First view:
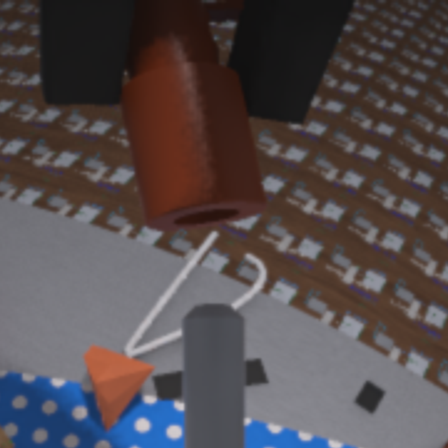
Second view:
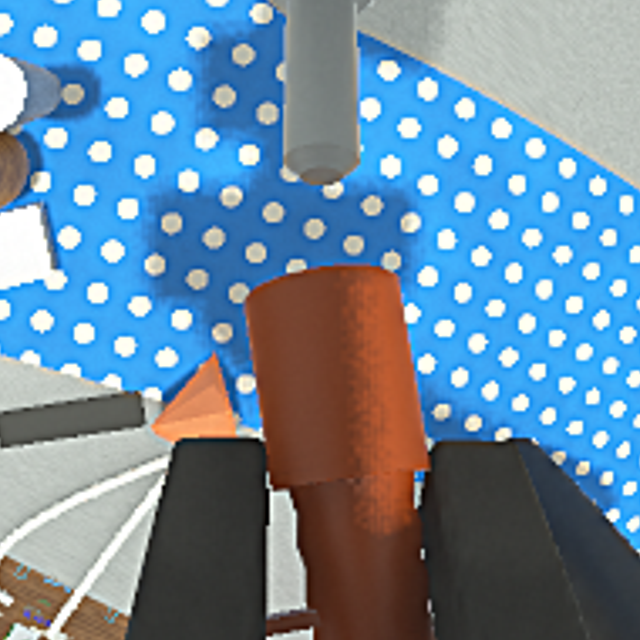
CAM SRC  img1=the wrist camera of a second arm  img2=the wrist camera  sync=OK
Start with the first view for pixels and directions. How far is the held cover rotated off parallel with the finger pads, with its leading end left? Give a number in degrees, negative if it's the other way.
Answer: -9
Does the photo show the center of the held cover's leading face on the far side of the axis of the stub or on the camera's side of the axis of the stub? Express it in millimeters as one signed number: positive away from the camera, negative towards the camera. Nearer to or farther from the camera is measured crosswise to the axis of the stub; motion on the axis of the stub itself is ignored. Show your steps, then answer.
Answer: The first view: leading end at (206, 217), stub at (213, 304)
The second view: leading end at (321, 289), stub at (321, 176)
Let g be the gap along the axis, d the offset away from the first view's camera, and s the offset to the right in the first view
s ≈ -0.6 mm
In the first view it looks 11.5 mm out along the axis: 1.0 g - 0.06 d = 11.5
In the second view it looks 11.0 mm out along the axis: 0.89 g + 0.43 d - 0.18 s = 11.0
Solving: g = 11.6 mm, d = 1.4 mm
Answer: 1.4
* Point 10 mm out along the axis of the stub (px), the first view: (211, 227)
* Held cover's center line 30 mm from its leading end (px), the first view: (162, 21)
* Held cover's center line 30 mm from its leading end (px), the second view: (368, 596)
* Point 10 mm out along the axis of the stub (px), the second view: (321, 268)
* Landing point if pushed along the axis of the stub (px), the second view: (321, 183)
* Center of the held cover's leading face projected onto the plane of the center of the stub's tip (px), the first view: (208, 305)
